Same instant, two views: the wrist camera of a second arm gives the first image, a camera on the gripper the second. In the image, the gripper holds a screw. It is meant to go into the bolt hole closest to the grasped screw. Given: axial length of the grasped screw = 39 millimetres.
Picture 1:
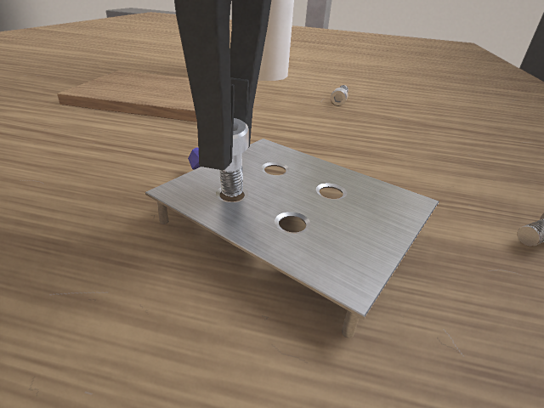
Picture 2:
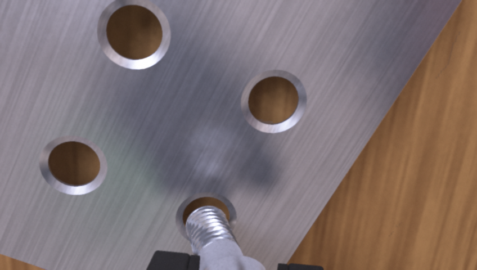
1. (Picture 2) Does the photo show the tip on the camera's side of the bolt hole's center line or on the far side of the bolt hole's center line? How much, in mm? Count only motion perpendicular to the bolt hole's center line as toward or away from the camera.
0.0 mm

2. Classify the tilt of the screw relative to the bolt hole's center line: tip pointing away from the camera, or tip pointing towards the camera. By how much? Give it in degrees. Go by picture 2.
Towards, 1 degree

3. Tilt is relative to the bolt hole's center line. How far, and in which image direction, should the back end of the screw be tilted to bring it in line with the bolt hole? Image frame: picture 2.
10° to the left

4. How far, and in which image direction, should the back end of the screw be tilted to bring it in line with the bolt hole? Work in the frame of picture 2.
10° to the left
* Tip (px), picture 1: (232, 189)
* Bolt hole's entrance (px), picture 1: (232, 193)
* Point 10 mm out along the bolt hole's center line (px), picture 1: (232, 177)
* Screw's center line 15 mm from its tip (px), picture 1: (230, 167)
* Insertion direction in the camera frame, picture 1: [-0.06, 0.83, 0.55]
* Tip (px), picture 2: (205, 223)
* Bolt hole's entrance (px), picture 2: (206, 219)
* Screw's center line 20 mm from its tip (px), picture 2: (222, 266)
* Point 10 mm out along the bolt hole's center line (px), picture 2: (207, 239)
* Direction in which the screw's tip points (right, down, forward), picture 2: [-0.26, -0.38, 0.89]
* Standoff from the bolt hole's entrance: 2.1 mm
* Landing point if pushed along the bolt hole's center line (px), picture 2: (205, 219)
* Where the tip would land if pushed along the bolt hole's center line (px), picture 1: (232, 193)

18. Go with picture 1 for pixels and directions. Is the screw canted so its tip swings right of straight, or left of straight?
Right

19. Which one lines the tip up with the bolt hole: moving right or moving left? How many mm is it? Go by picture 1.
0.0 mm
